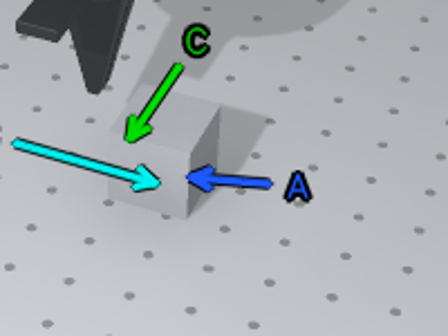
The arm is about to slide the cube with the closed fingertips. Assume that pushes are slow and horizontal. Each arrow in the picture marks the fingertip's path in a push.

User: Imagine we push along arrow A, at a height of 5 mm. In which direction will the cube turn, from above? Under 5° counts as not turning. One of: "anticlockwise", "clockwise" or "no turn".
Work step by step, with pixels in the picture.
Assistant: The push goes from (268, 183) to (191, 177).
In the picture, it goes mostly left.
The center of mass is at (163, 151). Projected to the push's height, it's at (162, 175).
The push's line passes through the center of mass.
Pushing left, through the center of mass, slides it with almost no turn.
Answer: no turn
